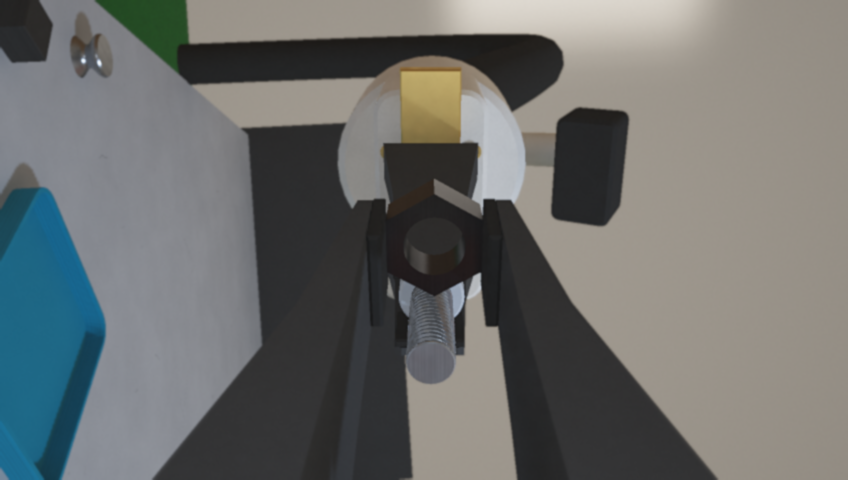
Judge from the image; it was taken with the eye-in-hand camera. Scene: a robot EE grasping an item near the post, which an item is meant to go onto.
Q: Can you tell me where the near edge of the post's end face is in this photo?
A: x=431, y=342
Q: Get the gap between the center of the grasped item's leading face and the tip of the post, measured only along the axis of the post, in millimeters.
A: 1.3 mm
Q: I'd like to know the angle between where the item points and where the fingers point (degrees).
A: 5 degrees
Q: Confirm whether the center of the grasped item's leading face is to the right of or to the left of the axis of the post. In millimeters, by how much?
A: right, 0.4 mm
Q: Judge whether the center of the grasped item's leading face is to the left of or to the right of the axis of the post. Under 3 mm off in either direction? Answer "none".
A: none
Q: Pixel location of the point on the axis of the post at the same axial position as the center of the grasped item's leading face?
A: x=430, y=367
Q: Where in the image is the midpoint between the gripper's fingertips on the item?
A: x=434, y=240
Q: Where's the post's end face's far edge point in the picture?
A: x=430, y=385
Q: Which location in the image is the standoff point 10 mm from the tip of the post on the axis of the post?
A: x=430, y=393
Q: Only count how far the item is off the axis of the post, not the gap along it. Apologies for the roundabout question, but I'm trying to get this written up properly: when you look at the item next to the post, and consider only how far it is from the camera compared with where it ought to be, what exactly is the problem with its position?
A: It's too close to the camera
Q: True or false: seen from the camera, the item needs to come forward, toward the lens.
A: False
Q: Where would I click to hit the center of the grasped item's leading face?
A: x=434, y=228
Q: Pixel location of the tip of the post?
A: x=430, y=364
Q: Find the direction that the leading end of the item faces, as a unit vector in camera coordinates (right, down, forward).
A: [0.01, -0.38, 0.92]
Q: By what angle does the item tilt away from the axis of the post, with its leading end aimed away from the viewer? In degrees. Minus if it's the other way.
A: -1
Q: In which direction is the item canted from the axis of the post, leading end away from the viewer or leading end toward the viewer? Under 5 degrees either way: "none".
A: none
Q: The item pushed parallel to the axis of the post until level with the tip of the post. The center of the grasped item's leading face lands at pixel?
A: x=434, y=225
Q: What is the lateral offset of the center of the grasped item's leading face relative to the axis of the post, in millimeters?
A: 28.7 mm
